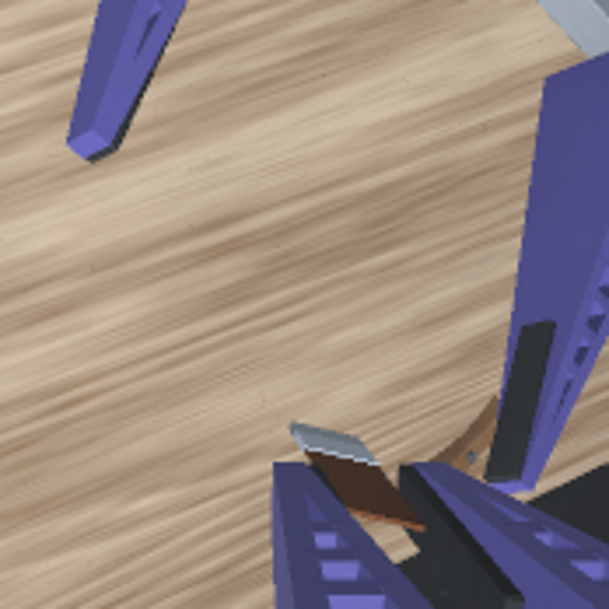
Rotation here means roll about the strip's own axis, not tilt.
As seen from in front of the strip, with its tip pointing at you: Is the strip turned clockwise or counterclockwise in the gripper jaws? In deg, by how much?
14° counterclockwise

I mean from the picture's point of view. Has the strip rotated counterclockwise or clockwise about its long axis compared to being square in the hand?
Clockwise

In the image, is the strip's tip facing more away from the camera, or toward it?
Away

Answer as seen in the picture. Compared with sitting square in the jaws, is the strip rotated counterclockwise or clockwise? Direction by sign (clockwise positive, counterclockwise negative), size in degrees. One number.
14

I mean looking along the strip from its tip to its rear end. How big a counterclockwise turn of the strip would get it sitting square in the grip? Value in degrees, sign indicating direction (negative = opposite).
-14
